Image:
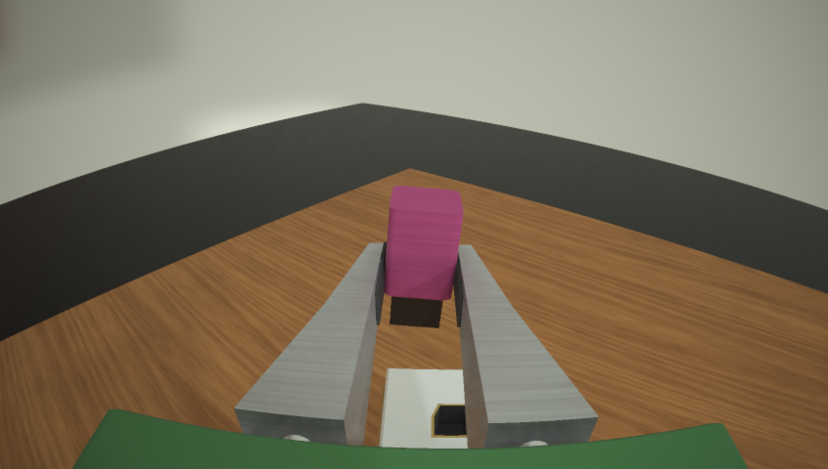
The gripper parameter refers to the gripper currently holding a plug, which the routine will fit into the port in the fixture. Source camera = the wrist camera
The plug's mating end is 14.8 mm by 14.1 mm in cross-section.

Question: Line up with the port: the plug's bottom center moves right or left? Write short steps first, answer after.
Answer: Bottom at (414,313), port at (454,420)
Gap along the axis ≈ 45.4 mm
Pushed straight in, it lands at (413,409)
Its miss has a component of 42.4 px left
Scale that way ≈ 2.73 px/mm
Offset = 42.4 / 2.73 = 15.5 mm
Final answer: right
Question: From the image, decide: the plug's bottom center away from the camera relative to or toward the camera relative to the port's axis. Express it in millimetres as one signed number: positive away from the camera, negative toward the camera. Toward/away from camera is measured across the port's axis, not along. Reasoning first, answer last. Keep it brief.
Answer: Bottom at (414,313), port at (454,420)
Gap along the axis ≈ 45.4 mm
Pushed straight in, it lands at (413,409)
Its miss has a component of 8.3 px away from the camera
Scale that way ≈ 2.01 px/mm
Offset = 8.3 / 2.01 = 4.1 mm
Final answer: 4.1
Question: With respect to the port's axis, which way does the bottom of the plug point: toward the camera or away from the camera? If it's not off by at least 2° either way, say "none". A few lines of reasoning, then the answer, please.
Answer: If it were straight, the plug would be seen about 54° from end-on
It's seen about 54° from end-on
Its rear end leans 54 - 54 = 0°
Final answer: none
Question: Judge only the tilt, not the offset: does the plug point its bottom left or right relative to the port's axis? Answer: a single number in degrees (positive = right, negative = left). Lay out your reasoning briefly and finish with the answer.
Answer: Bottom at (414,313)
30 mm back along its center line: (423,225)
If it were straight, that would be at (416,225)
The difference has a component of 7.6 px right
At about 3.6 px/mm, that's 7.6 / 3.6 = 2.1 mm
Its rear end leans asin(2.1 / 30) = 4° that way, so its bottom points left
Final answer: -4
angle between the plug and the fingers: 90°
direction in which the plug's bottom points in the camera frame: [-0.08, 0.90, 0.42]
